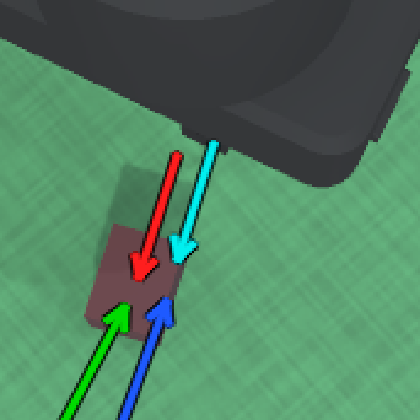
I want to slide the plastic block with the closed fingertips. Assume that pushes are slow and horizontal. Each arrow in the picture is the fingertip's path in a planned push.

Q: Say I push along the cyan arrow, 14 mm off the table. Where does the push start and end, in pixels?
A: From [213, 144] to [177, 259]

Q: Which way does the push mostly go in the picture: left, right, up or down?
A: down

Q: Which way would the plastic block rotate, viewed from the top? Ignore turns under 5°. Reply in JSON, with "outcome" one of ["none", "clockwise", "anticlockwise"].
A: {"outcome": "clockwise"}
